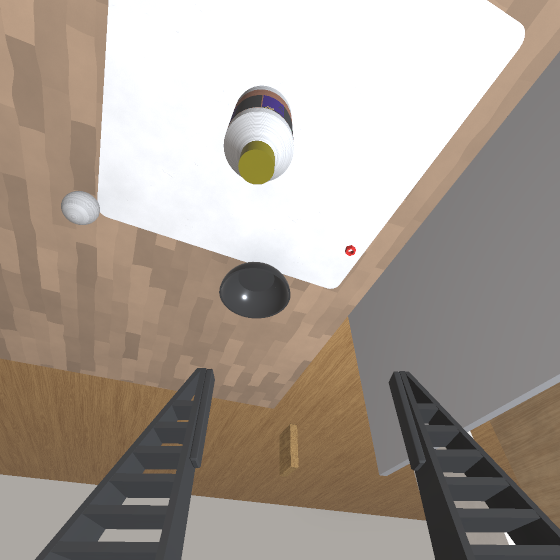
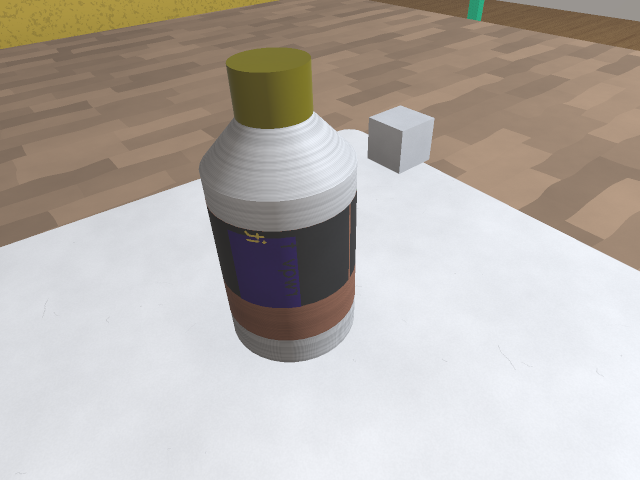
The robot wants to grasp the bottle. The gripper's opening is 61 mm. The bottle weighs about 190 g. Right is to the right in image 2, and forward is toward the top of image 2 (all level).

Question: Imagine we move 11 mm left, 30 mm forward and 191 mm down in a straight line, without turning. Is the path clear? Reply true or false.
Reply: true
